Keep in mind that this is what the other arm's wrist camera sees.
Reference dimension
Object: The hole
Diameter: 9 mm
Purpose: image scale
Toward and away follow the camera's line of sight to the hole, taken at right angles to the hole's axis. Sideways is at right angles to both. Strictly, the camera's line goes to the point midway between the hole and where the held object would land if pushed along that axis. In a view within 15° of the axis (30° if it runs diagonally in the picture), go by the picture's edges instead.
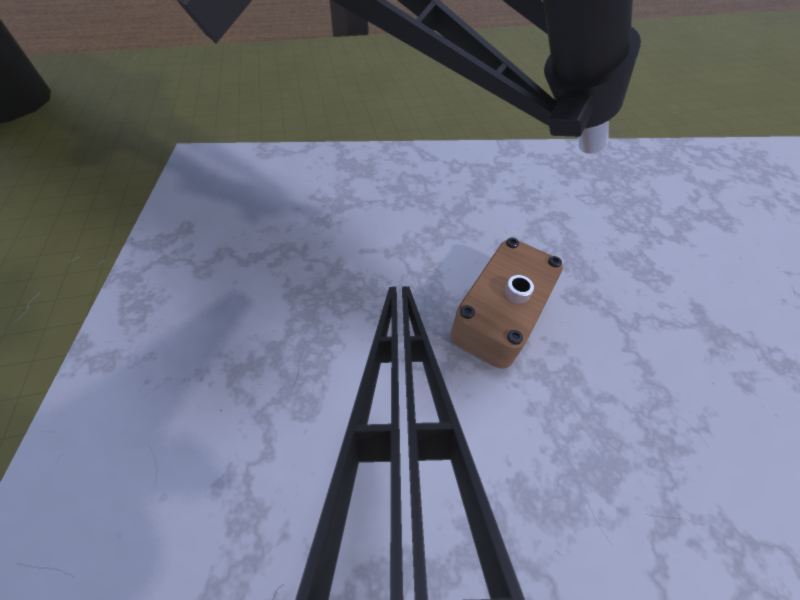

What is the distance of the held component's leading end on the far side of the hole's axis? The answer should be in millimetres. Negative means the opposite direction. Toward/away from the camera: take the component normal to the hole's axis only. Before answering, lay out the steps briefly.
Lower end at (593, 143), hole at (521, 284)
Gap along the axis ≈ 71.4 mm
Pushed straight in, it lands at (526, 276)
Its miss has a component of 9.6 px farther from the camera
Scale that way ≈ 1.51 px/mm
Offset = 9.6 / 1.51 = 6.4 mm
Final answer: 6.4

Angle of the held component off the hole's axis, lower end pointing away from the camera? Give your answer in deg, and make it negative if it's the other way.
26

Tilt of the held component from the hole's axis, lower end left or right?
Right

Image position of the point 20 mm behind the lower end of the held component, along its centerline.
(591, 95)

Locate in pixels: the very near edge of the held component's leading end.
(590, 153)

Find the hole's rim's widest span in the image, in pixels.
19

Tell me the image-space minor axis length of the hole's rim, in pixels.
14

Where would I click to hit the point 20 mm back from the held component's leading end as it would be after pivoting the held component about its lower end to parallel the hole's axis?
(625, 79)

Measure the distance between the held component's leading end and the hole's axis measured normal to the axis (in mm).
6.4
